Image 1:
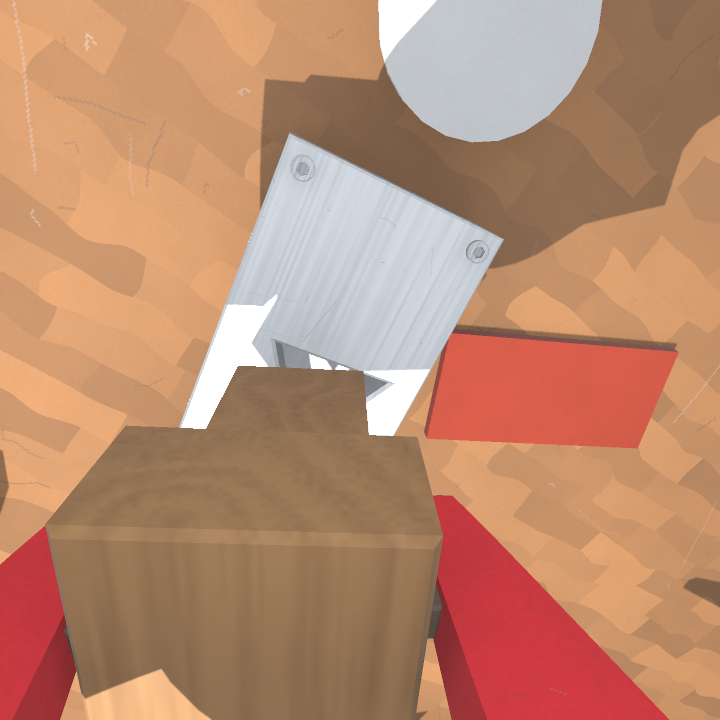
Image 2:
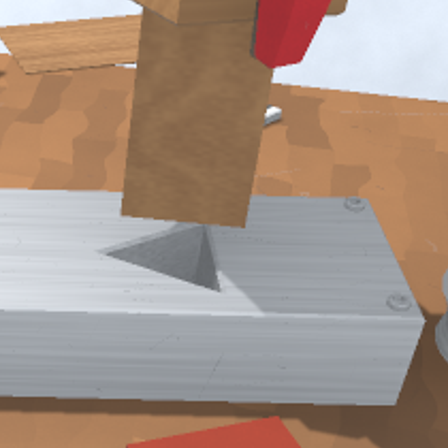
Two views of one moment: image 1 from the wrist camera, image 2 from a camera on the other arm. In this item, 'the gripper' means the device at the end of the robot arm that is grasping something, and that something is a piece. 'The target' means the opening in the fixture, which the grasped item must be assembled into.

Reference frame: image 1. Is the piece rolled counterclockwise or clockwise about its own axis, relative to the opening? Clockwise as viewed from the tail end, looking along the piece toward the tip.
counterclockwise
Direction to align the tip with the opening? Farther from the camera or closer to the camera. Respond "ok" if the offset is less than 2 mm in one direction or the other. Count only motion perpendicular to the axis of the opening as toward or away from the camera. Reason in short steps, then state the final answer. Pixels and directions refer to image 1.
Image 1: tip at (300, 400), opening at (319, 393)
Image 2: tip at (182, 207), opening at (176, 253)
Let g be the gap along the axis, d the offset away from image 1's camera, and s the offset to the right in image 1
s ≈ -5.2 mm
In image 1 it looks 1.2 mm out along the axis: 0.48 g + 0.88 d + 0.03 s = 1.2
In image 2 it looks 11.8 mm out along the axis: 0.85 g - 0.31 d - 0.41 s = 11.8
Solving: g = 10.0 mm, d = -3.9 mm
Final answer: farther
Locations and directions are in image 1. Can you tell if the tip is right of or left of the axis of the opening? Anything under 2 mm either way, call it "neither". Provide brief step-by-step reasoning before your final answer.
Tip at (300, 400), opening at (319, 393)
Gap along the axis ≈ 9.8 mm
Pushed straight in, it lands at (299, 383)
Its miss has a component of 18.9 px left
Scale that way ≈ 3.6 px/mm
Offset = 18.9 / 3.6 = 5.2 mm
Final answer: left
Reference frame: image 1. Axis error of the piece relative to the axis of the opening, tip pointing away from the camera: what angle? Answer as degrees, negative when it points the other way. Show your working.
Tip at (300, 400)
50 mm back along its center line: (276, 534)
If it were straight, that would be at (305, 545)
The difference has a component of 12.6 px closer to the camera
At about 4.49 px/mm, that's 12.6 / 4.49 = 2.8 mm
Its tail end leans asin(2.8 / 50) = 3° that way, so its tip points farther from the camera
Final answer: +3
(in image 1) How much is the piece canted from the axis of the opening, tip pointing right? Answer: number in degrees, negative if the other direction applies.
+5
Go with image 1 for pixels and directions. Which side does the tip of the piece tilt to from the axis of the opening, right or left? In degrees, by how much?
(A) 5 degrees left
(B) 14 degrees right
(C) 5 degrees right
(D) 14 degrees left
C
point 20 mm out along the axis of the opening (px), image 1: (323, 433)
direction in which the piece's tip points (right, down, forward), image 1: [-0.03, -0.37, 0.93]
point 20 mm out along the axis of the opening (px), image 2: (187, 184)
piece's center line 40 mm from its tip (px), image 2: (205, 49)
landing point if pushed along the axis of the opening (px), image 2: (177, 240)
